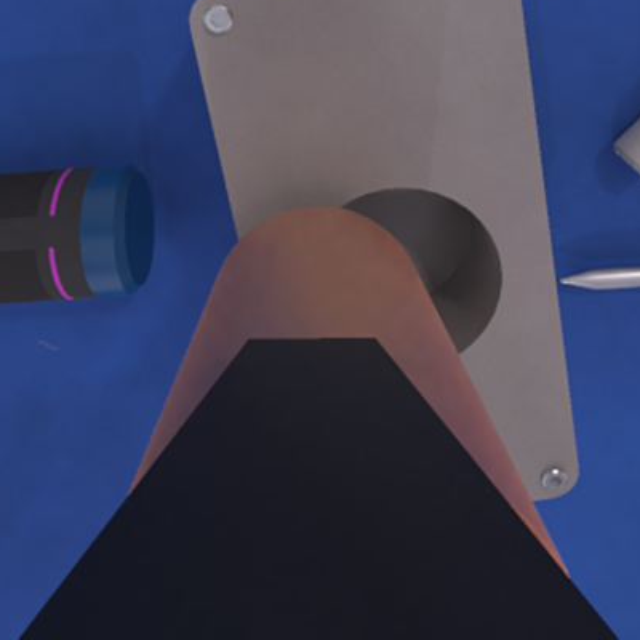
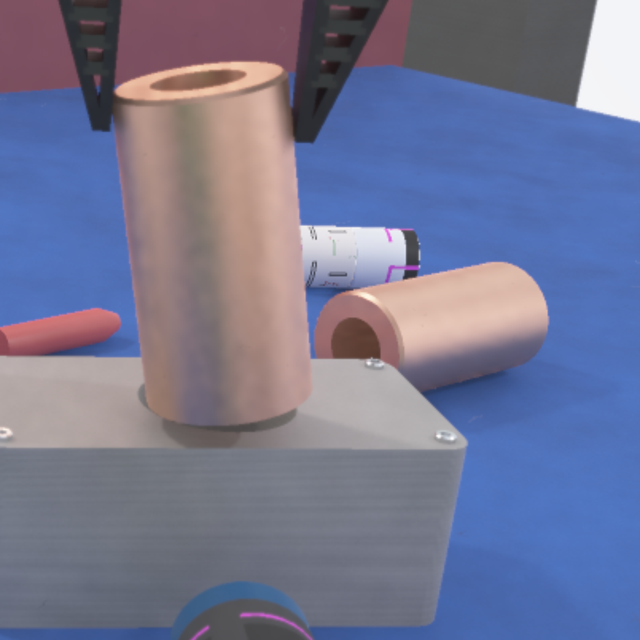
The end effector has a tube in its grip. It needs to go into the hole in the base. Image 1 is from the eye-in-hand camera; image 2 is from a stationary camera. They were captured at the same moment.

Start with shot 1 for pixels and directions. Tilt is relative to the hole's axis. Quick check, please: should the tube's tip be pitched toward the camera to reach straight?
Yes

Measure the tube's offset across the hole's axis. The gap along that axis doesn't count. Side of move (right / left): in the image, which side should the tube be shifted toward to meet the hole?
Right

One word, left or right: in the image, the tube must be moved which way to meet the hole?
right
